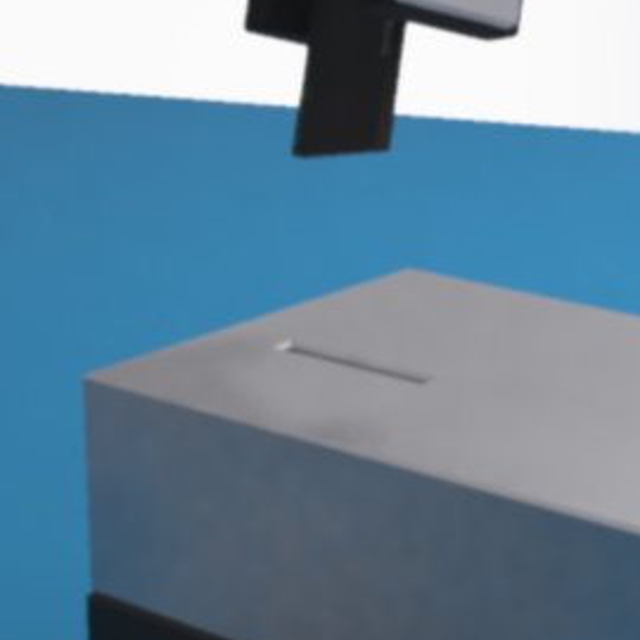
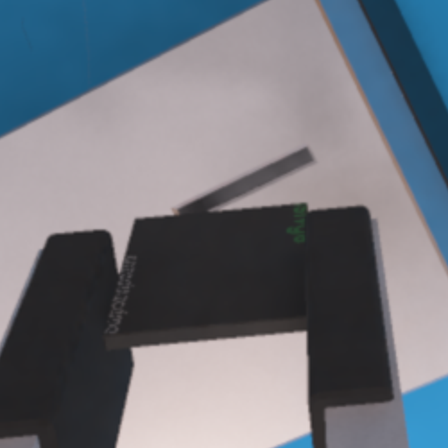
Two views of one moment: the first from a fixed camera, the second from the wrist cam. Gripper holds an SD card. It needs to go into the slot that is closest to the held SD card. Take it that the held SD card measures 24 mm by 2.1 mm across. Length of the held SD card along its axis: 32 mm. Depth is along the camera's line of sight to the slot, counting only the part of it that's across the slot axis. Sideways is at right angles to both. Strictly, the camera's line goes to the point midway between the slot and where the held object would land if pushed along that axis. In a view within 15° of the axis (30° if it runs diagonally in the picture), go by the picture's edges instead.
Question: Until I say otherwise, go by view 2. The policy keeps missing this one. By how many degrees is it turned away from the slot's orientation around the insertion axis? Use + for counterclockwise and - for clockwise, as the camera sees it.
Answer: -23°
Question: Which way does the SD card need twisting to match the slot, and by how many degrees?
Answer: Counterclockwise, 23°
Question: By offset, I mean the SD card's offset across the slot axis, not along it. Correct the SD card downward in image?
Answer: No
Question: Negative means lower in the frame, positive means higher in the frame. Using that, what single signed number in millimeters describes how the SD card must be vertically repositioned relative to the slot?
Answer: +2.5 mm
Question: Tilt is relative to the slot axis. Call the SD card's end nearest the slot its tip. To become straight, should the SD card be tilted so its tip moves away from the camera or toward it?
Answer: It should be tilted so its tip moves toward the camera.
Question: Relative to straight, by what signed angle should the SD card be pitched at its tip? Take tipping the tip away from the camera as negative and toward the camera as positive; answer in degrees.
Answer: +5°
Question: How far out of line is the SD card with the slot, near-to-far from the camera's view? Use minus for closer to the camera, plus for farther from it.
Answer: -4.2 mm
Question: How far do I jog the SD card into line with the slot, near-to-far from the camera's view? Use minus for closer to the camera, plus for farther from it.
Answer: +4.2 mm
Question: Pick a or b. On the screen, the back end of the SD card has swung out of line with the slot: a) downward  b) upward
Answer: a
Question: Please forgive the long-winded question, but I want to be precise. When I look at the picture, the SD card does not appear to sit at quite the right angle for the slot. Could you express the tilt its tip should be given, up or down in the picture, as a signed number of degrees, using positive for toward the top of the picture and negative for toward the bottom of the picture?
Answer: -20°
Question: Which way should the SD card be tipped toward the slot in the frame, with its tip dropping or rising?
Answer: dropping
